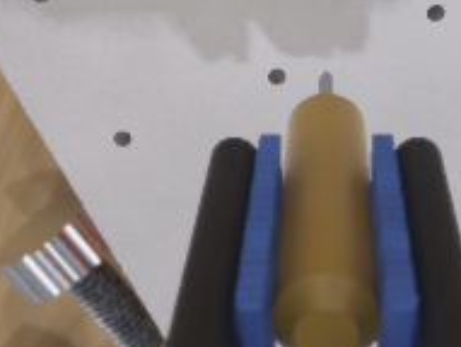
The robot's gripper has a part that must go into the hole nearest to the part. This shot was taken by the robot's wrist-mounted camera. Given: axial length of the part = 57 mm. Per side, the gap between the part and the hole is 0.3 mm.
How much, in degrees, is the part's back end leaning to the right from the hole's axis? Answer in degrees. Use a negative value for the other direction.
-5
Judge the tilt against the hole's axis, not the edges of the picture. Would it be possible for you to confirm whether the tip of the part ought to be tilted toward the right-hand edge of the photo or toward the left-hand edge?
It ought to be tilted toward the left-hand edge.
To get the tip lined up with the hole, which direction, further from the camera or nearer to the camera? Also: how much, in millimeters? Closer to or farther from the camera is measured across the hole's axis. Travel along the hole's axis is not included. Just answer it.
Further, 1 mm
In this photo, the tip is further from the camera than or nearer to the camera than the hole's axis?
Nearer
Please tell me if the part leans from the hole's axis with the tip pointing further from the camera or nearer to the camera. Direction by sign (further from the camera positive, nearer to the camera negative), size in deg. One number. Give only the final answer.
3
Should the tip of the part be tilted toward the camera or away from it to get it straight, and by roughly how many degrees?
Toward the camera, 3°
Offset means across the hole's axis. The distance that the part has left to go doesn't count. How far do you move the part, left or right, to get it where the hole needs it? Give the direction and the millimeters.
7 mm left
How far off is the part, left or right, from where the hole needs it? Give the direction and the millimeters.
7 mm right
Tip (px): (326, 71)
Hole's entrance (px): (277, 76)
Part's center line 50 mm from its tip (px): (326, 282)
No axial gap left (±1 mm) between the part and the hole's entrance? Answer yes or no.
No
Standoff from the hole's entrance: 4 mm
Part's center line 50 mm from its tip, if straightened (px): (379, 299)
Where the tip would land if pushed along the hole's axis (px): (323, 59)
